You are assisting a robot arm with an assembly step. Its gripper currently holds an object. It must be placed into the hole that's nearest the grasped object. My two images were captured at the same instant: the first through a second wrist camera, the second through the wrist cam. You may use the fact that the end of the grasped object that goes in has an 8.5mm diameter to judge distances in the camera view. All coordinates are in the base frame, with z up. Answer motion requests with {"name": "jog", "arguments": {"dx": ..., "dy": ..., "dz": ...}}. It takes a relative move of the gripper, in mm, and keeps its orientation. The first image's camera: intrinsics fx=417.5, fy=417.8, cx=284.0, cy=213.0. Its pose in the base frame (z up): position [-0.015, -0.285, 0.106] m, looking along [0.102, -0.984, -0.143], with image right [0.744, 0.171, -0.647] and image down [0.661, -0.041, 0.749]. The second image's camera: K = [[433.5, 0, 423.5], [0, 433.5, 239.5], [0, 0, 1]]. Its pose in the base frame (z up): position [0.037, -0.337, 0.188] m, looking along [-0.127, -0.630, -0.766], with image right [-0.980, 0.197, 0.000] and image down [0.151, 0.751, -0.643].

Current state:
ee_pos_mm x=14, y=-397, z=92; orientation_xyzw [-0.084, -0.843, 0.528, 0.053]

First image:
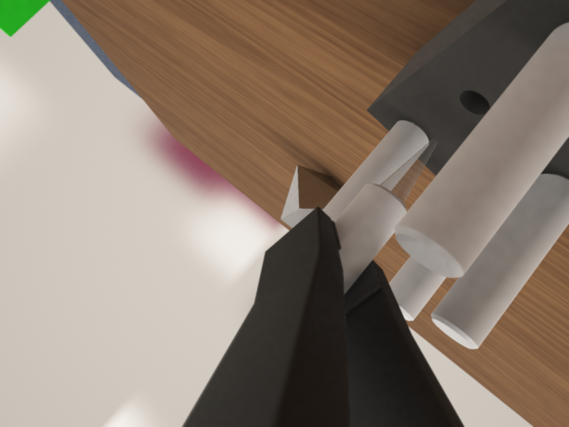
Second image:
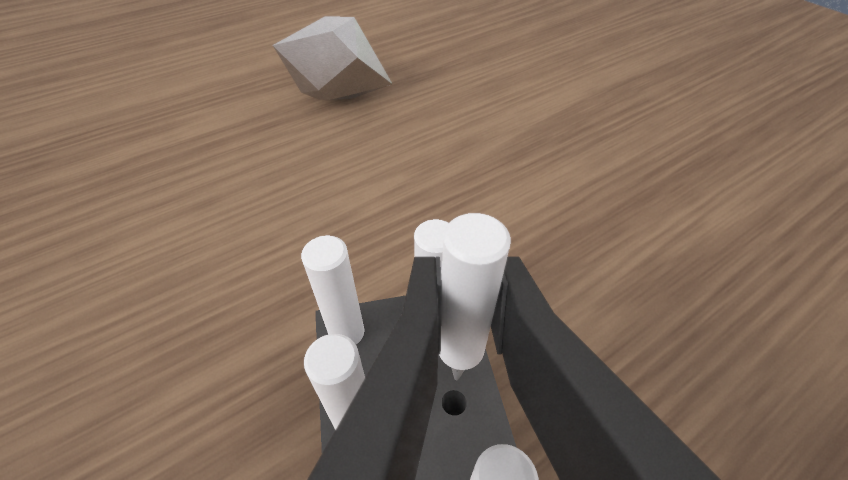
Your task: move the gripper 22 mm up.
{"name": "jog", "arguments": {"dx": 0, "dy": 0, "dz": 22}}
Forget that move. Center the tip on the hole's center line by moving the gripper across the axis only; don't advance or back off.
{"name": "jog", "arguments": {"dx": 1, "dy": 3, "dz": 0}}
